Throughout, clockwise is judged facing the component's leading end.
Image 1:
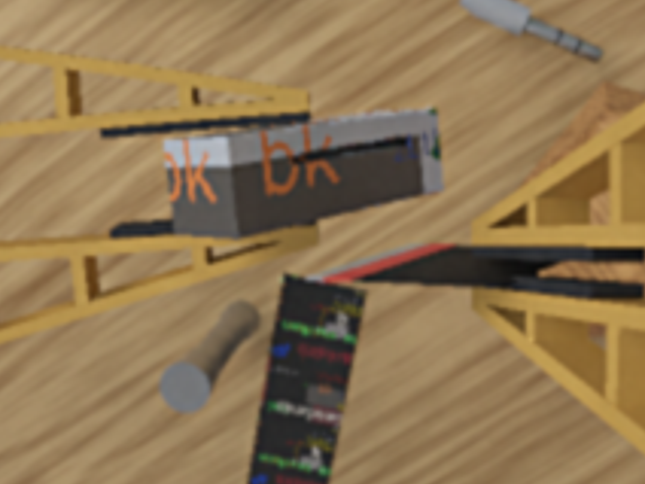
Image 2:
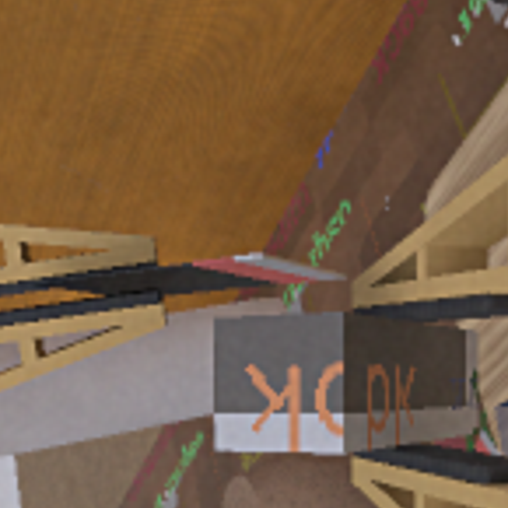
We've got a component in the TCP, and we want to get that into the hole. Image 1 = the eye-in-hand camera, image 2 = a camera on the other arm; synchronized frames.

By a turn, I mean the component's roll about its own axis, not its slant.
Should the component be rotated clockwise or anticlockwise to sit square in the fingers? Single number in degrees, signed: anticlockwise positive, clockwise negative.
12
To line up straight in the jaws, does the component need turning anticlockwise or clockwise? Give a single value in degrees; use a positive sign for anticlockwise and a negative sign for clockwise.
12
